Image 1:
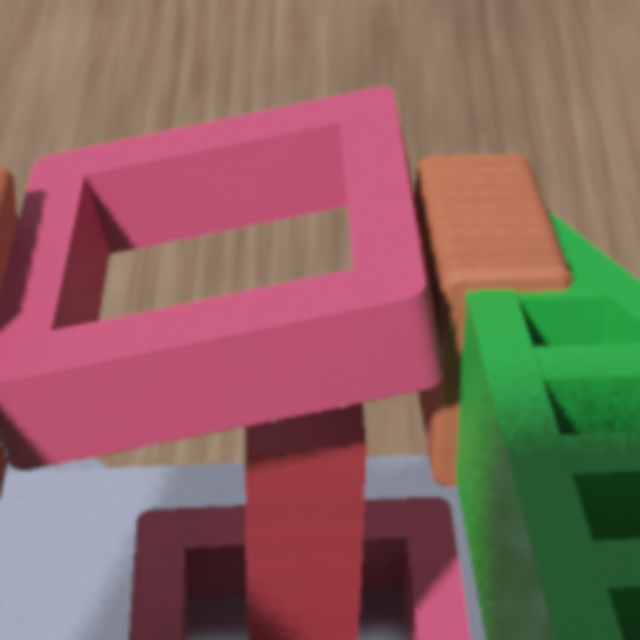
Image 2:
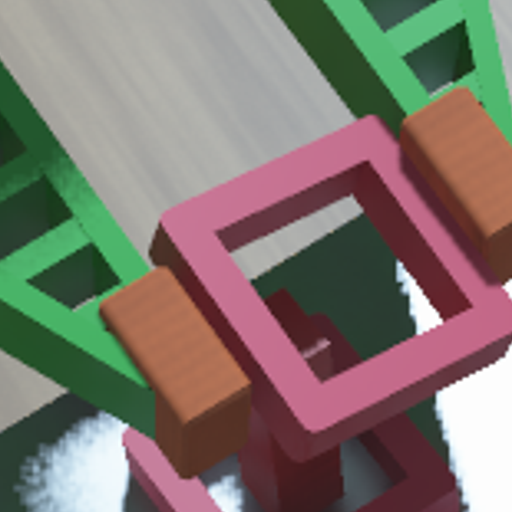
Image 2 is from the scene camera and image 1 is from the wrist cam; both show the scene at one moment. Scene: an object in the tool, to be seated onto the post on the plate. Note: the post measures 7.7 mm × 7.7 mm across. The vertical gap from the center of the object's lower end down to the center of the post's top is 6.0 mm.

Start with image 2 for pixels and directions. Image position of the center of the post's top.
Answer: [273, 335]
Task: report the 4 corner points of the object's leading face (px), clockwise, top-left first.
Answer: [142, 250], [361, 147], [511, 355], [294, 468]
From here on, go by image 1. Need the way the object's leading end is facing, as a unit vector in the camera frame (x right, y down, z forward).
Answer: [0.18, 0.88, 0.44]
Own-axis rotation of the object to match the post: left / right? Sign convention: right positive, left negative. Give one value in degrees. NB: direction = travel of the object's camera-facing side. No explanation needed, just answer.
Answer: -0.1
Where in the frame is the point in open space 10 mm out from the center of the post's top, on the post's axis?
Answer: [305, 291]
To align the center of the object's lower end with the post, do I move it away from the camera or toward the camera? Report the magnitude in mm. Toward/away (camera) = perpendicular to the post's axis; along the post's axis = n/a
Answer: toward, 3.2 mm
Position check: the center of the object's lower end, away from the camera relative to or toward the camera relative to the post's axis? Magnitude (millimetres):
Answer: away, 3.2 mm
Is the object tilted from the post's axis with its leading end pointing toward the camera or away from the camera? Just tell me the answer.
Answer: toward
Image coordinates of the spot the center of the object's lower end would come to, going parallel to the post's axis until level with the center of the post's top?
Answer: [233, 369]
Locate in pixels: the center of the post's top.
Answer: [303, 403]
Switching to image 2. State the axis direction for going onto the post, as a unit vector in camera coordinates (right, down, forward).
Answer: [-0.02, 0.38, 0.92]
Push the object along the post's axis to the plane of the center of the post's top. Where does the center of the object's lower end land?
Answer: [332, 335]
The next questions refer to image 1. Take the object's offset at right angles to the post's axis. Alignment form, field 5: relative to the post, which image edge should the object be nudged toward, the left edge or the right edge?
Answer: Right edge
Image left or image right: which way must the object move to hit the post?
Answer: Image right
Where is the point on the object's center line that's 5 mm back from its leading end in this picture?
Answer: [213, 239]
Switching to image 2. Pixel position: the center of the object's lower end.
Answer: [328, 304]
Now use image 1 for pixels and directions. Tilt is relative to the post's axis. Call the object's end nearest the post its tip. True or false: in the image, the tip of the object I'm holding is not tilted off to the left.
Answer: True
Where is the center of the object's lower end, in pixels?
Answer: [232, 303]
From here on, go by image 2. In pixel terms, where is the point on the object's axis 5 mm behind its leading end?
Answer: [340, 278]
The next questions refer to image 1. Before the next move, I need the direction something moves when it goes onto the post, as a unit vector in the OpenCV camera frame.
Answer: [-0.05, 0.82, 0.57]
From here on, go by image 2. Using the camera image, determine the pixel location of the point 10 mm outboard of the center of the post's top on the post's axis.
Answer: [266, 282]
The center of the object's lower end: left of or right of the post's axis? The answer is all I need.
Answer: right
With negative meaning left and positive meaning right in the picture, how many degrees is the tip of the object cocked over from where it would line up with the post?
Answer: -15.4°
